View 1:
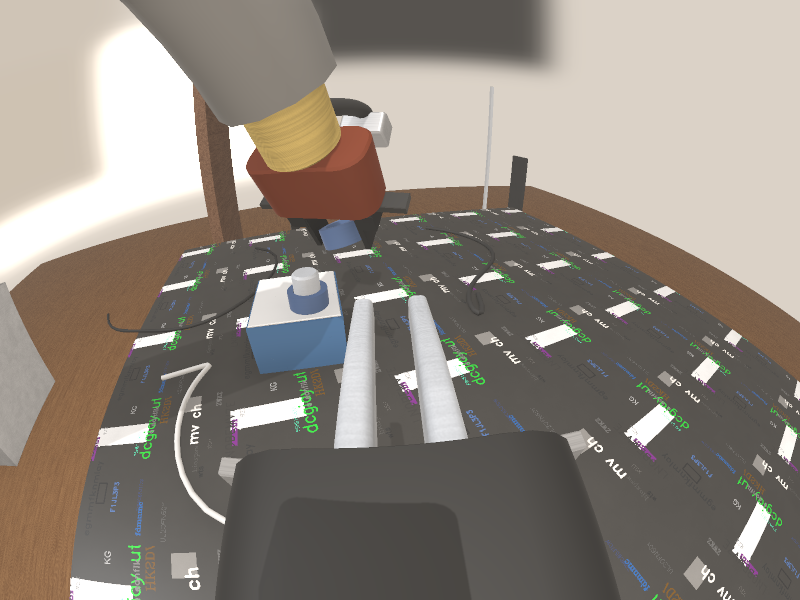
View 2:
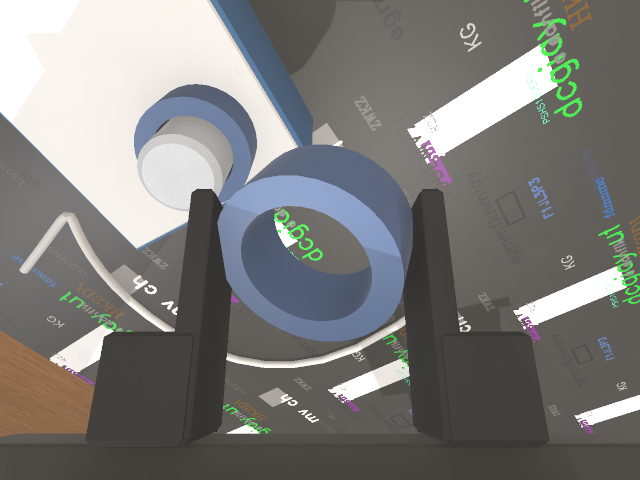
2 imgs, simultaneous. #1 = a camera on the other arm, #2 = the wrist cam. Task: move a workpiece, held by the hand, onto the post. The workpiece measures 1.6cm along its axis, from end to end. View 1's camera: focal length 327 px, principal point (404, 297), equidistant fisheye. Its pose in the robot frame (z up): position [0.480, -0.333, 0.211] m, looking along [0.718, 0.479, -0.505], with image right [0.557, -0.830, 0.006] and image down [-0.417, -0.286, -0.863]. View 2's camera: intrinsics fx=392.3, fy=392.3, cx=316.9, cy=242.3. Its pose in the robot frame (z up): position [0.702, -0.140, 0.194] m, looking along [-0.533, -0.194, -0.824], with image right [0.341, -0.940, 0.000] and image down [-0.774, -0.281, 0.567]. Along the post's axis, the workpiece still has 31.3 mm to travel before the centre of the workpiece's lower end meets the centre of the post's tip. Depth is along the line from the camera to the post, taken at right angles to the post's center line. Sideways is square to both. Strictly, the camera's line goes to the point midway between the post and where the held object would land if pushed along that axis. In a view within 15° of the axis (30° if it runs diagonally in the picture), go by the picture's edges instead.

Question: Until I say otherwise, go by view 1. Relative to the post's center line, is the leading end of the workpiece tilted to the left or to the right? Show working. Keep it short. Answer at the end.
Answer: Leading end at (347, 241)
10 mm back along its center line: (343, 229)
If it were straight, that would be at (346, 229)
The difference has a component of 3.3 px to the left
At about 1.25 px/mm, that's 3.3 / 1.25 = 2.6 mm
Its tail end leans asin(2.6 / 10) = 15° that way, so its leading end points to the right
=> right
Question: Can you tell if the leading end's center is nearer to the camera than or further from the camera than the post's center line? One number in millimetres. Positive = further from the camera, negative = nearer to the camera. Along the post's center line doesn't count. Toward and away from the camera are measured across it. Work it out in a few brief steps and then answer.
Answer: View 1: leading end at (347, 241), post at (304, 272)
View 2: leading end at (328, 226), post at (178, 177)
Let g be the gap along the axis, d the offset away from view 1's camera, and s the offset to the right in view 1
s ≈ 39.3 mm
In view 1 it looks 19.6 mm out along the axis: 0.91 g + 0.41 d - 0.03 s = 19.6
In view 2 it looks 31.7 mm across the axis (right is positive): -0.93 d + 0.37 s = 31.7
Solving: g = 31.1 mm, d = -18.5 mm
=> -18.5
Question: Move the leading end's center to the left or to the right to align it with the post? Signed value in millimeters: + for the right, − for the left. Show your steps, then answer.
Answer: Leading end at (347, 241), post at (304, 272)
Gap along the axis ≈ 31.3 mm
Pushed straight on, it lands at (350, 275)
Its miss has a component of 45.1 px to the right
Scale that way ≈ 1.15 px/mm
Offset = 45.1 / 1.15 = 39.2 mm
=> -39.2
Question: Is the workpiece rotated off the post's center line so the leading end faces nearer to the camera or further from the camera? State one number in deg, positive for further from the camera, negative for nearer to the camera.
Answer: -10
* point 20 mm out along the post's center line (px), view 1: (301, 251)
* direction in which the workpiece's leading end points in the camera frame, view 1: [0.29, 0.87, 0.39]
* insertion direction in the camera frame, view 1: [-0.01, 0.86, 0.51]
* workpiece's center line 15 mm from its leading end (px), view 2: (306, 264)
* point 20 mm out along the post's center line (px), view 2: (155, 212)
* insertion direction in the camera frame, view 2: [0.00, -0.57, 0.82]
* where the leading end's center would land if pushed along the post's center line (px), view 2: (326, 169)
